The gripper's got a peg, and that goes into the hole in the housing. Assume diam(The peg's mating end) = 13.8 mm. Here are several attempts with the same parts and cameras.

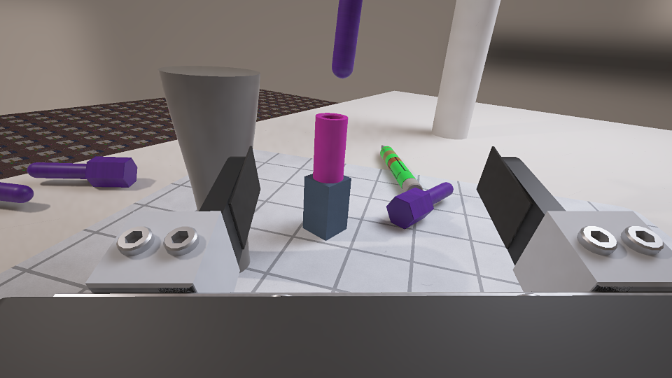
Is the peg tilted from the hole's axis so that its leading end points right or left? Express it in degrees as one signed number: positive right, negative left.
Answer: -3.2
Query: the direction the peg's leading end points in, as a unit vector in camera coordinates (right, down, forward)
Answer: [-0.13, 0.93, 0.35]
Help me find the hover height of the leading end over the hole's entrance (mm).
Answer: 25 mm

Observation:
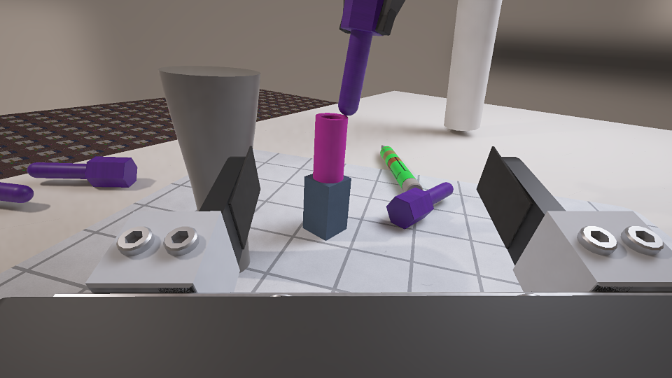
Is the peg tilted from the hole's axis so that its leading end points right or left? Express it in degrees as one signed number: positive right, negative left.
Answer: -6.1
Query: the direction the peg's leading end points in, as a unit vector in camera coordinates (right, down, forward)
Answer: [-0.18, 0.92, 0.36]
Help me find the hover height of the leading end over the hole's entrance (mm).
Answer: 1 mm

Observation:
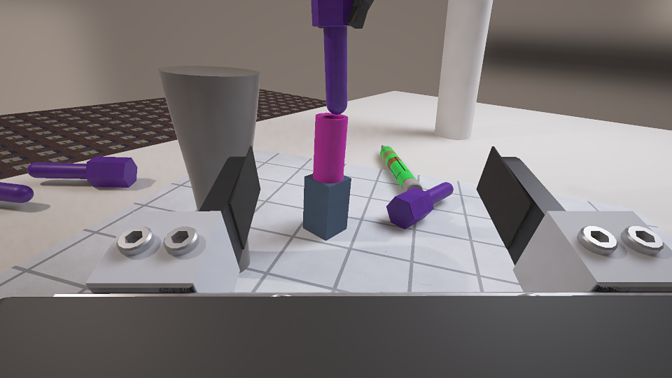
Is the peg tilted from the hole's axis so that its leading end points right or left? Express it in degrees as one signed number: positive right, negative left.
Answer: 5.1
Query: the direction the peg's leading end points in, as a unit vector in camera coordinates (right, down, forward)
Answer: [0.02, 0.89, 0.45]
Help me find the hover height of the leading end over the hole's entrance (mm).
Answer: 2 mm

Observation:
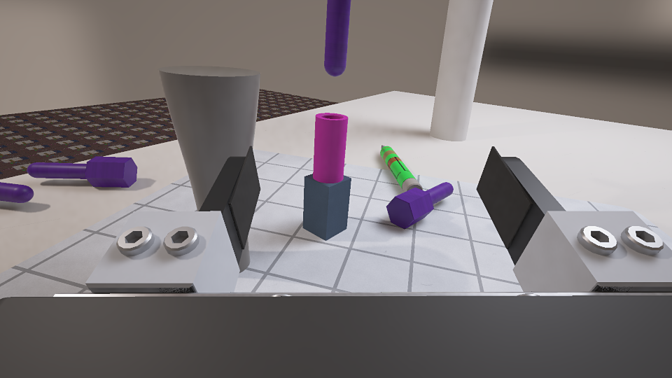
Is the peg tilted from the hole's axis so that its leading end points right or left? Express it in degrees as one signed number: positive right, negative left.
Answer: 0.0
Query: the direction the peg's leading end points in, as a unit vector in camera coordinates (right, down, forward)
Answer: [-0.07, 0.91, 0.40]
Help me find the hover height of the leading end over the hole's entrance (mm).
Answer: 25 mm

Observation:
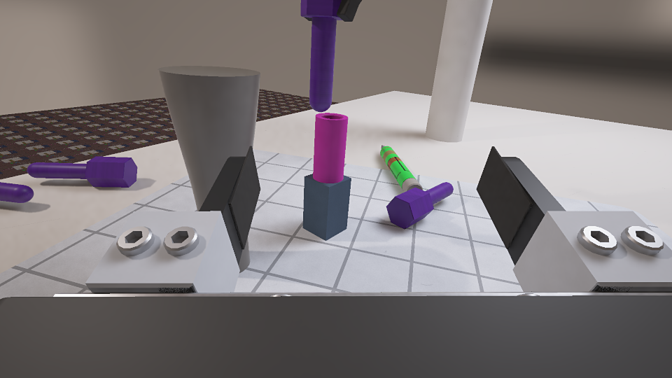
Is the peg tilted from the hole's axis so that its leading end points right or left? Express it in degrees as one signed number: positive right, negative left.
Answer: 0.0
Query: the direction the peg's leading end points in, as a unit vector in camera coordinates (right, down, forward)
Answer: [-0.07, 0.91, 0.40]
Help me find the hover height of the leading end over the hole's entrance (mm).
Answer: 5 mm

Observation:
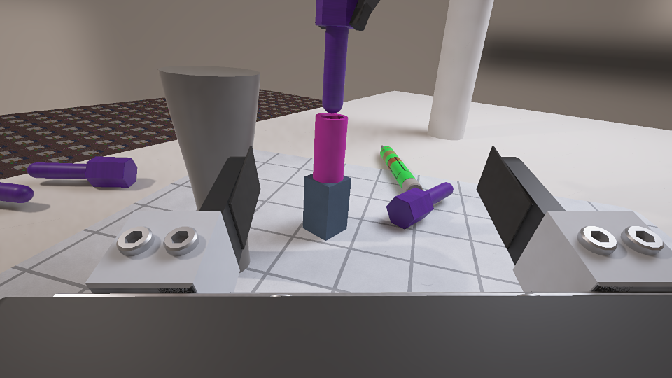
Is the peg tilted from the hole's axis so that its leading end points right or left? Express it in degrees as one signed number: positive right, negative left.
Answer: 0.0
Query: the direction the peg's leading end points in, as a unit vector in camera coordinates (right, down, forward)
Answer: [-0.07, 0.91, 0.40]
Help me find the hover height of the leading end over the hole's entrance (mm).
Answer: 2 mm

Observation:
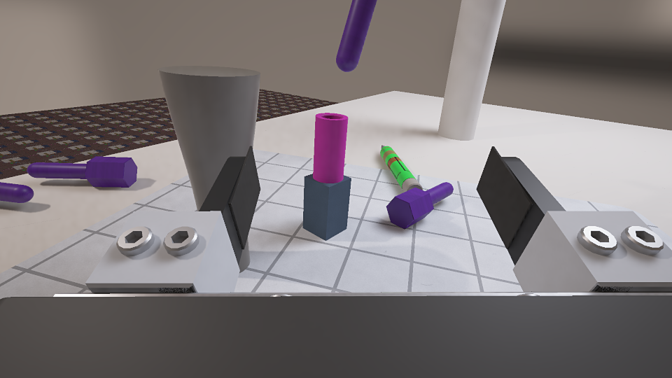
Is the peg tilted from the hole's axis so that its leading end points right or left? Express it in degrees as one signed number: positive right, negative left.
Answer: -12.8
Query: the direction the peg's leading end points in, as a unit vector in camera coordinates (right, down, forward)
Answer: [-0.29, 0.93, 0.21]
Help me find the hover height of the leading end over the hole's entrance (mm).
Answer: 30 mm

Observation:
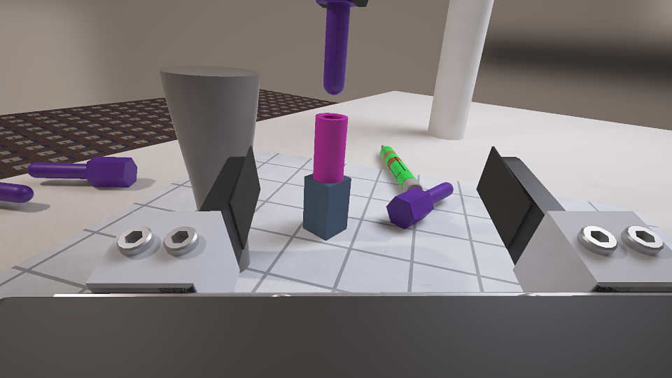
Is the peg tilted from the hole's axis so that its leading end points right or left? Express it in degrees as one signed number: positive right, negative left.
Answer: 0.1
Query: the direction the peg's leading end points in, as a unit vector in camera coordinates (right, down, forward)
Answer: [-0.07, 0.91, 0.40]
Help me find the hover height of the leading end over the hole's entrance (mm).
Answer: 14 mm
